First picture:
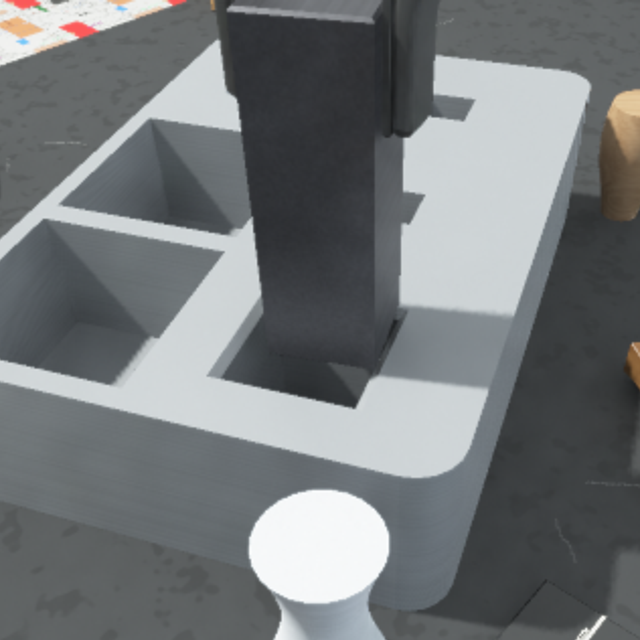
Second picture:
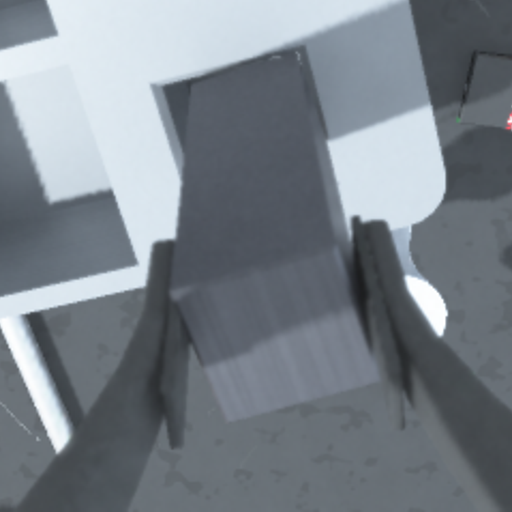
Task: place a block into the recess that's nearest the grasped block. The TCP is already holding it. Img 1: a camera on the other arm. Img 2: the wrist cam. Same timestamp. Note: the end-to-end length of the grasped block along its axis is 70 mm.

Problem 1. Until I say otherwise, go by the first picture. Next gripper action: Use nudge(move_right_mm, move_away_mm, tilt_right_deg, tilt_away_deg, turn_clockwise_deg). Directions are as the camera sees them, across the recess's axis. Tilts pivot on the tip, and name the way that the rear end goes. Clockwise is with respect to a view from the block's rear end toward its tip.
nudge(-5.6, -2.6, 0, 0, 4)
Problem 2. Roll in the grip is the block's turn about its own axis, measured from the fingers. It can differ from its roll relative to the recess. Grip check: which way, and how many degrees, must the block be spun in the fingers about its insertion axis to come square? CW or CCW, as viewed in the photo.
CW 13°
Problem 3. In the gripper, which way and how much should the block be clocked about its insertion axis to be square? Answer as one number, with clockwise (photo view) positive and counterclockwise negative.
13°
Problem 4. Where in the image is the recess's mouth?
(311, 341)
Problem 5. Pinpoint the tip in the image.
(336, 329)
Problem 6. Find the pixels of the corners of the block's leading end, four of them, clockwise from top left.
(302, 292), (396, 306), (372, 369), (272, 353)
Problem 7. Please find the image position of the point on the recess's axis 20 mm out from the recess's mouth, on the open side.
(305, 264)
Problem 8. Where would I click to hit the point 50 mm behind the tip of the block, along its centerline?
(326, 106)
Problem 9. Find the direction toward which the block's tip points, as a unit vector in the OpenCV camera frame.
[0.02, 0.66, 0.75]
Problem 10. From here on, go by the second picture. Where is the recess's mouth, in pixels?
(247, 134)
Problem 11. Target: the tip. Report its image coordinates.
(260, 114)
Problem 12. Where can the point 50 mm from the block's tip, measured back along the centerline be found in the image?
(271, 253)
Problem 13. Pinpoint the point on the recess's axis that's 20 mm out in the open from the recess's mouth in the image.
(249, 181)
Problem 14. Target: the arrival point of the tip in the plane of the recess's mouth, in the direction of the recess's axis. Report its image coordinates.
(260, 112)
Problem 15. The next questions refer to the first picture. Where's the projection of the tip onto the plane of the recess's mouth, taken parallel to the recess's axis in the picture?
(336, 332)
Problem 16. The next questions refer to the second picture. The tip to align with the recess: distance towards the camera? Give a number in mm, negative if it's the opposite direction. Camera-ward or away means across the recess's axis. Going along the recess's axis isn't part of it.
-5.2
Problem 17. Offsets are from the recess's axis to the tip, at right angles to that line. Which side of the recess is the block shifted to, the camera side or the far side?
The camera side, 5.2 mm.
